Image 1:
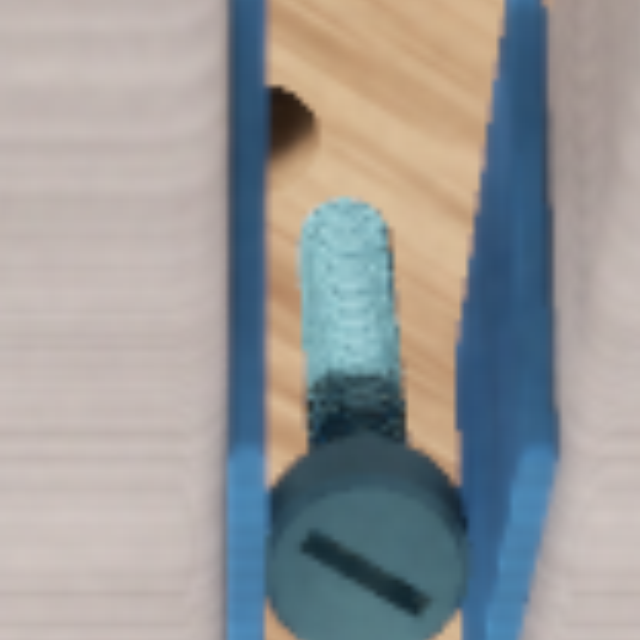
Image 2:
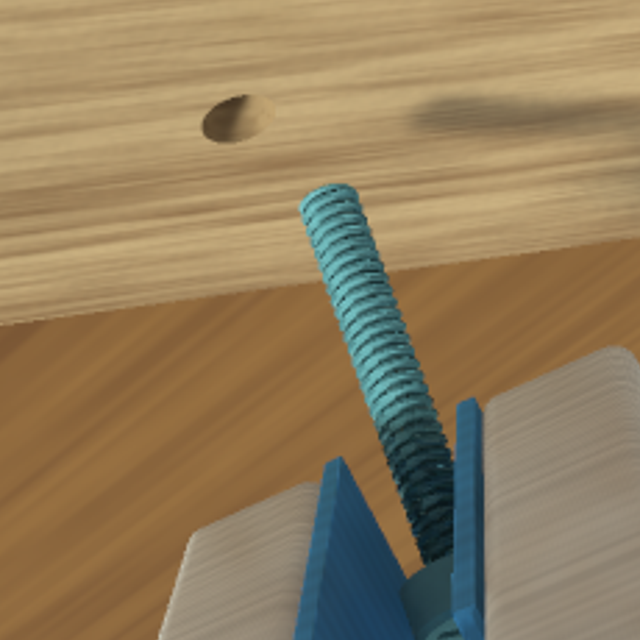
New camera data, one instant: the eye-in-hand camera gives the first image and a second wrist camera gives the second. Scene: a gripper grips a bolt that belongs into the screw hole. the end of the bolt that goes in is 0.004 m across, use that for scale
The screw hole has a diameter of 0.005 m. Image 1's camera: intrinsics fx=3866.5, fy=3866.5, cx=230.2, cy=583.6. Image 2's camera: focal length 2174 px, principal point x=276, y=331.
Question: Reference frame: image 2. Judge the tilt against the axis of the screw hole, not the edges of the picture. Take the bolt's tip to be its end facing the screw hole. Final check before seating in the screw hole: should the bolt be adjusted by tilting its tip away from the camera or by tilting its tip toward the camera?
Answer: It should be adjusted by tilting its tip 2° away from the camera.

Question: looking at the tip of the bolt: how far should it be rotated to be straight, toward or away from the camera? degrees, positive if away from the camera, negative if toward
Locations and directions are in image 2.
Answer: +2°

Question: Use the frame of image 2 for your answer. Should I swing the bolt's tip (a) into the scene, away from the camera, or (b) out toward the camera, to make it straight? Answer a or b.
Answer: a

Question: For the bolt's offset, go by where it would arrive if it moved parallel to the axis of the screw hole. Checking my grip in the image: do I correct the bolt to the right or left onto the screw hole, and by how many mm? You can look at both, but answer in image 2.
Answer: Left, 3.7 mm

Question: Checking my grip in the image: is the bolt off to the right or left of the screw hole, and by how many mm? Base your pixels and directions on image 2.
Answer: Right, 3.7 mm

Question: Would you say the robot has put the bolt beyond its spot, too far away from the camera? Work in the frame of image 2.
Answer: Yes

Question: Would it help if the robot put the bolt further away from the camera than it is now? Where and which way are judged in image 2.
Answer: No
